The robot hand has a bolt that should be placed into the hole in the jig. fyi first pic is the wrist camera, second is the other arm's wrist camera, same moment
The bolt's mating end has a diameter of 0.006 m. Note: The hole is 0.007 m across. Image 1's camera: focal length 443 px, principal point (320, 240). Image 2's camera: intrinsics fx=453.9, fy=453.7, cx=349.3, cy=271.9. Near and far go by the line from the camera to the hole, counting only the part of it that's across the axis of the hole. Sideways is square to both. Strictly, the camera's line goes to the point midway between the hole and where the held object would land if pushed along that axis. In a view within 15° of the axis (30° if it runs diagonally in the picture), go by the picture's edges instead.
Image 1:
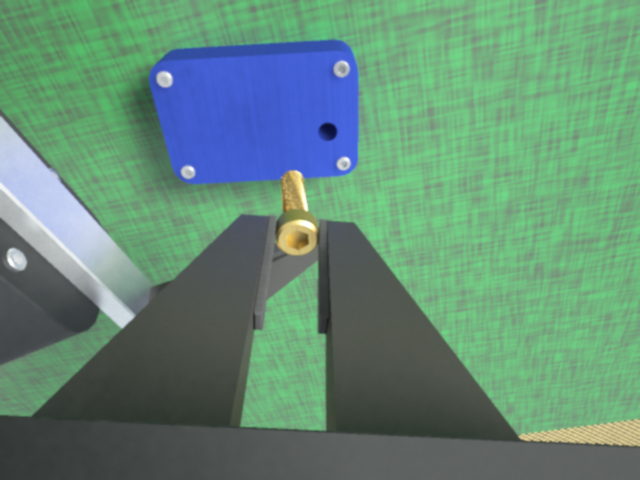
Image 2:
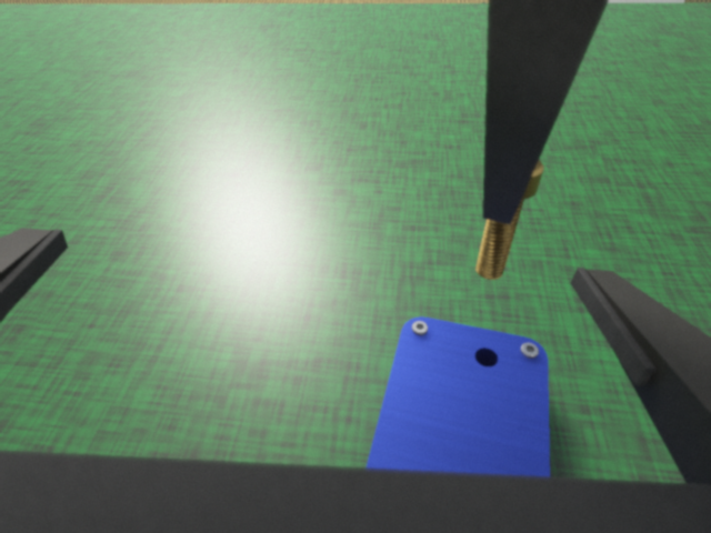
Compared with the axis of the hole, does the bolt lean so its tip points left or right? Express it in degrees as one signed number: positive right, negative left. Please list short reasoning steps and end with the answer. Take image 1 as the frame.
Tip at (292, 180)
20 mm back along its center line: (296, 223)
If it were straight, that would be at (289, 223)
The difference has a component of 6.6 px right
At about 4.47 px/mm, that's 6.6 / 4.47 = 1.5 mm
Its tail end leans asin(1.5 / 20) = 4° that way, so its tip points left
Answer: -4
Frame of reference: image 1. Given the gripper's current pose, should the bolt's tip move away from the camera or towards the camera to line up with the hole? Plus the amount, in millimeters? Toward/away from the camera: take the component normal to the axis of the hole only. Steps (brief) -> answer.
Image 1: tip at (292, 180), hole at (327, 131)
Image 2: tip at (489, 271), hole at (486, 357)
Let g be the gap along the axis, d the offset away from image 1's camera, and s the offset to the right in image 1
s ≈ -10.9 mm
In image 1 it looks 11.2 mm out along the axis: 0.39 g + 0.92 d + 0.08 s = 11.2
In image 2 it looks 17.9 mm out along the axis: 0.59 g + 0.1 d + 0.8 s = 17.9
Solving: g = 46.2 mm, d = -6.5 mm
Answer: Away, 6.5 mm
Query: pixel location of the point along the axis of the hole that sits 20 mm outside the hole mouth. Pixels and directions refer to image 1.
(330, 157)
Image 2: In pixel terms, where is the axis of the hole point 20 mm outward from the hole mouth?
(499, 315)
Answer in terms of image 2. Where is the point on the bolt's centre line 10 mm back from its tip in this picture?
(498, 234)
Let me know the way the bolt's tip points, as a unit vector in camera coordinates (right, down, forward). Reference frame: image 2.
[0.01, 0.75, 0.67]
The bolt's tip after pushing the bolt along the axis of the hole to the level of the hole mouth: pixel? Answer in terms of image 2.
(460, 382)
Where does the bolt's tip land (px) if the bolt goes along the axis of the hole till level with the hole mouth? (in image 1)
(296, 115)
